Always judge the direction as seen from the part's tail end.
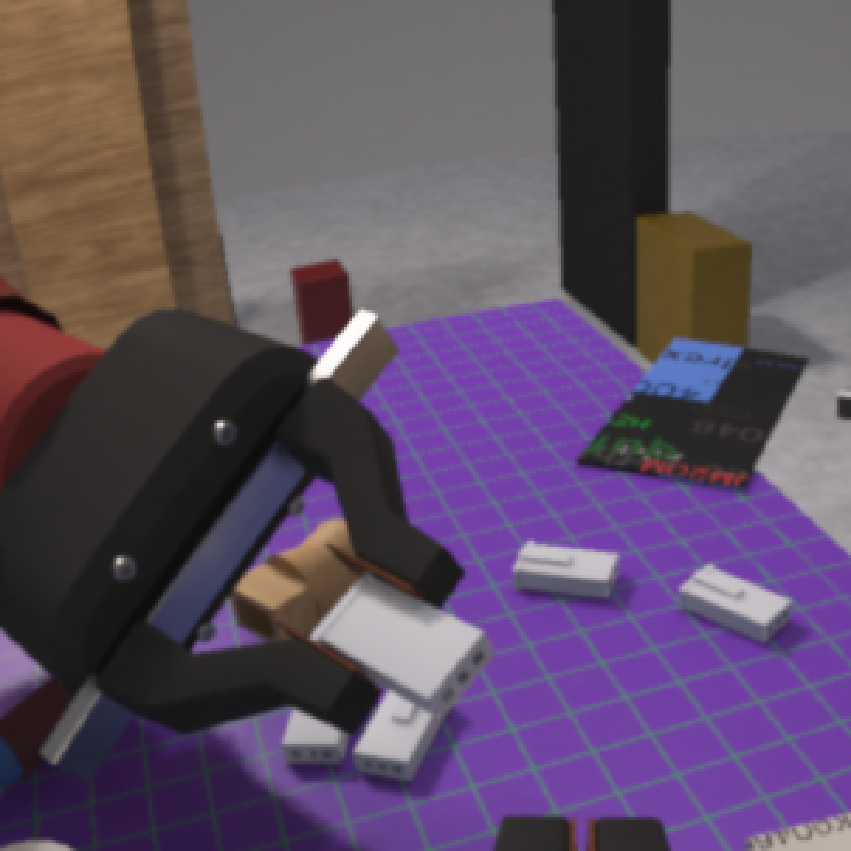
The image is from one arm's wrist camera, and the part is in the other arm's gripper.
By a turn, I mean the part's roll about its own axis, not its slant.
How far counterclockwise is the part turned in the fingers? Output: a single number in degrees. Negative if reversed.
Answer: 10
